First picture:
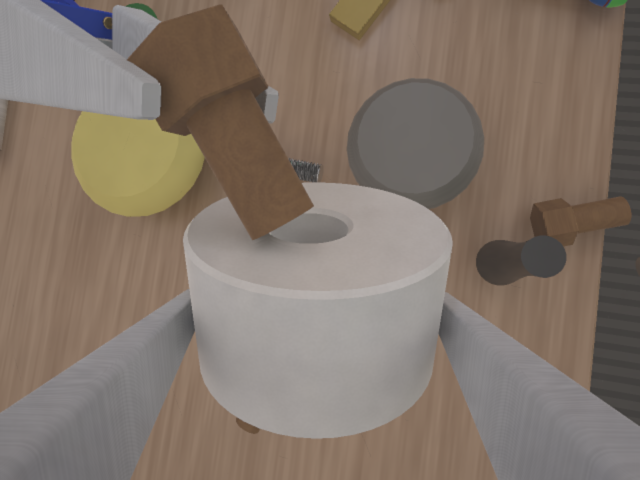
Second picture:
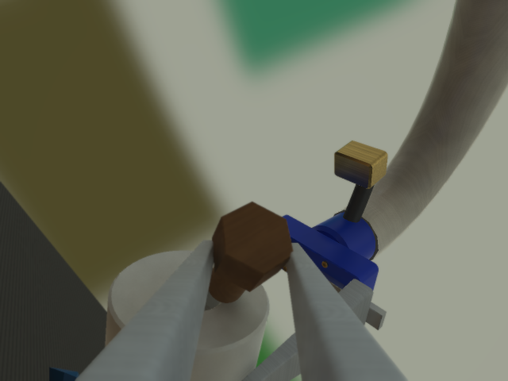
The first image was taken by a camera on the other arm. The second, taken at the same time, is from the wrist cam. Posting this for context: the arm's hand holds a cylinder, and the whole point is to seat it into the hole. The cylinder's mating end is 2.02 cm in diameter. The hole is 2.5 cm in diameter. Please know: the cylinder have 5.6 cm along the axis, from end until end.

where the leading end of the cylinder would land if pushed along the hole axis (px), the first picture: [283, 240]
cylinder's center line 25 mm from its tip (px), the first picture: [239, 144]
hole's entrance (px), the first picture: [309, 223]
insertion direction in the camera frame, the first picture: [-0.01, 0.90, 0.43]
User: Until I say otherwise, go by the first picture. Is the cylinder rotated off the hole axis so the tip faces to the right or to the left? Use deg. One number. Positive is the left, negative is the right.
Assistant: -28
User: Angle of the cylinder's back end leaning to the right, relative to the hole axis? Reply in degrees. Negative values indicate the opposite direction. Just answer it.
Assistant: -28
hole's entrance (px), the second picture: [197, 292]
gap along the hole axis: 6 mm
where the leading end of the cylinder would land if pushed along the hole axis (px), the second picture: [224, 292]
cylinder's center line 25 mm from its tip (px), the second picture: [238, 265]
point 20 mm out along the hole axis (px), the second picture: [202, 260]
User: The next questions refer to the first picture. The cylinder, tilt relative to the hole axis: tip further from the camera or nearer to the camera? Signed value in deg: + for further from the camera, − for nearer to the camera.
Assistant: -19
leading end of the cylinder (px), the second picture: [225, 284]
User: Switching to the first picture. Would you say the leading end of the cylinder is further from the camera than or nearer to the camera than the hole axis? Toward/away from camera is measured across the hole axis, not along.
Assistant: nearer
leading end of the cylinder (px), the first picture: [283, 222]
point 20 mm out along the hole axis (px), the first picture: [309, 162]
